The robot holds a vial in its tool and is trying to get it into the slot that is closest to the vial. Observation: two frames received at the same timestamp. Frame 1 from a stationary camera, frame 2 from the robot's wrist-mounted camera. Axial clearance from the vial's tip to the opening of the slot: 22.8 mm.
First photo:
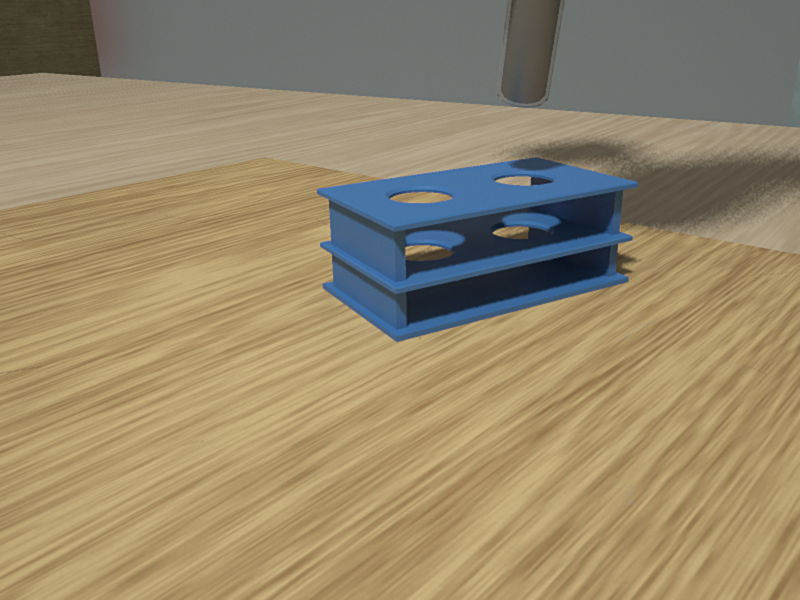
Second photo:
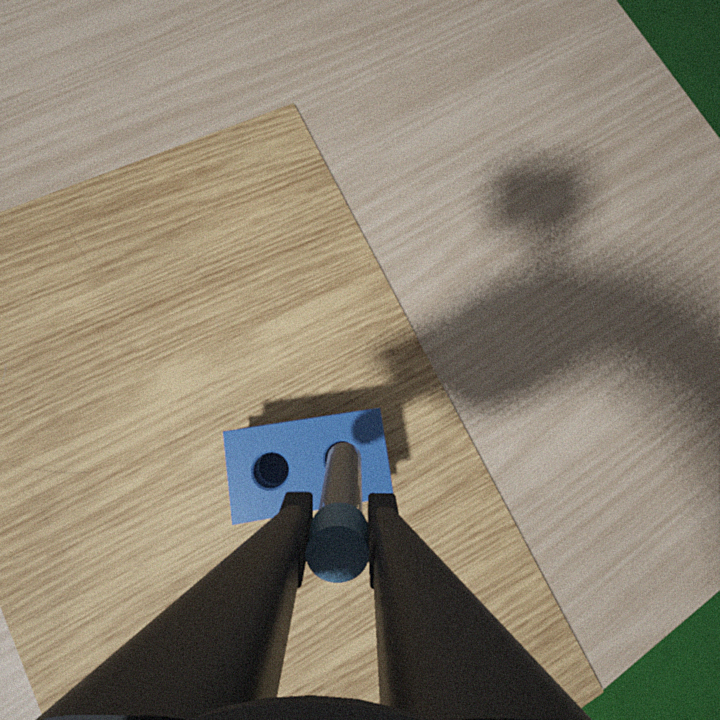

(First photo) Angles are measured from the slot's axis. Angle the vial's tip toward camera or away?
toward
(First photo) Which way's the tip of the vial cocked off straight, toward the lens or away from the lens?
Away
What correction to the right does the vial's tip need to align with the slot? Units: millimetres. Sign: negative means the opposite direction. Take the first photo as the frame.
1
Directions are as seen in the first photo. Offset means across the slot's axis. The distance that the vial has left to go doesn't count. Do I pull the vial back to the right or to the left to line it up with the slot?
right
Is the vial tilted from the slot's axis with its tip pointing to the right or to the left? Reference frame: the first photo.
left
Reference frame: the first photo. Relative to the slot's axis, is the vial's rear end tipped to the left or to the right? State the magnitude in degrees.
right, 5°
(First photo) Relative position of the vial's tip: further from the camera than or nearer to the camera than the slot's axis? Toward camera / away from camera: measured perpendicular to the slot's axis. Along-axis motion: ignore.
further
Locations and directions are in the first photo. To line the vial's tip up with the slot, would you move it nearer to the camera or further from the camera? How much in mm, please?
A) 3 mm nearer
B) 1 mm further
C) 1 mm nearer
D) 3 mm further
A
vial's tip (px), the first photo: (522, 97)
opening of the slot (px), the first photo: (524, 177)
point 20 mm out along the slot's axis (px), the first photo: (527, 108)
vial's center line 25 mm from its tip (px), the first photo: (534, 9)
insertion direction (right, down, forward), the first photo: [0.02, 0.93, 0.37]
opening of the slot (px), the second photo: (342, 458)
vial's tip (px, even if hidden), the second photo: (344, 457)
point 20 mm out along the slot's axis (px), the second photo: (344, 463)
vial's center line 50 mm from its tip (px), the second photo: (339, 522)
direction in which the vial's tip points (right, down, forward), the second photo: [-0.01, -0.17, 0.98]
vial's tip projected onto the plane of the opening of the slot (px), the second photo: (342, 452)
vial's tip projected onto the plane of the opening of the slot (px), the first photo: (519, 175)
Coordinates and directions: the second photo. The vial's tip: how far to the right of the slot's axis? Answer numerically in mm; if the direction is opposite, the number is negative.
0
